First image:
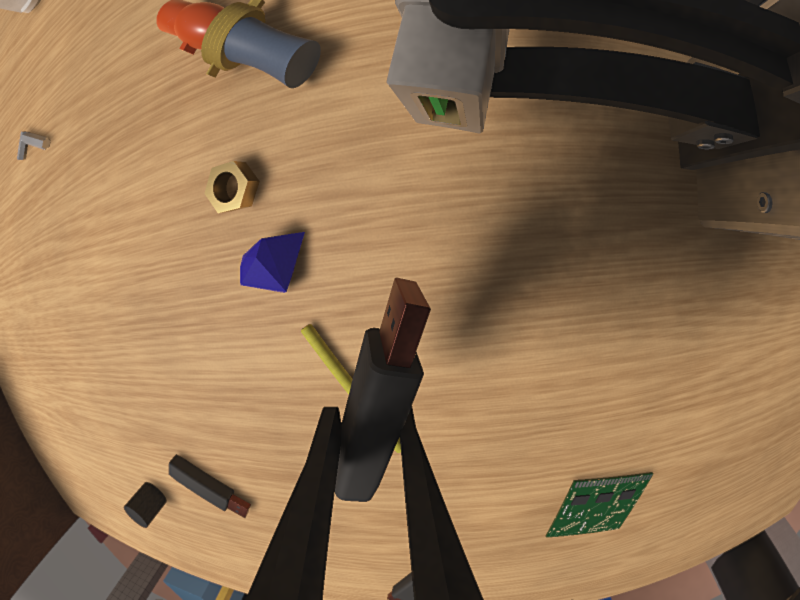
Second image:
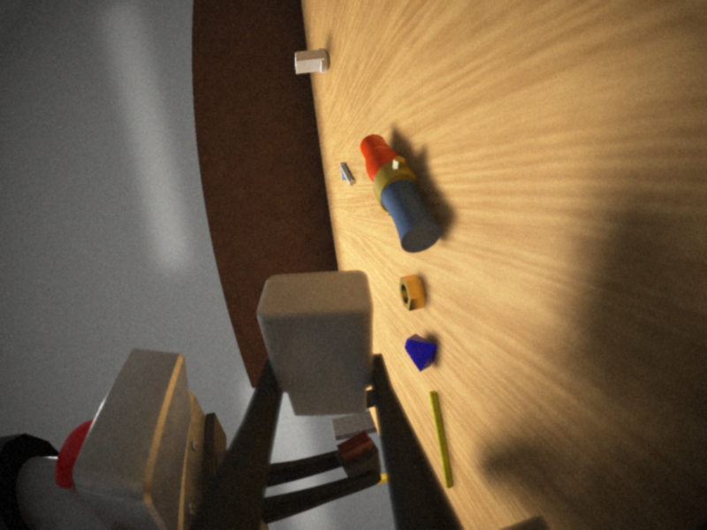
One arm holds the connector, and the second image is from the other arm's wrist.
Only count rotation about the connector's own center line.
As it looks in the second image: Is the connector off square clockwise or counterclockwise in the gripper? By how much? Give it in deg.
counterclockwise, 6 degrees
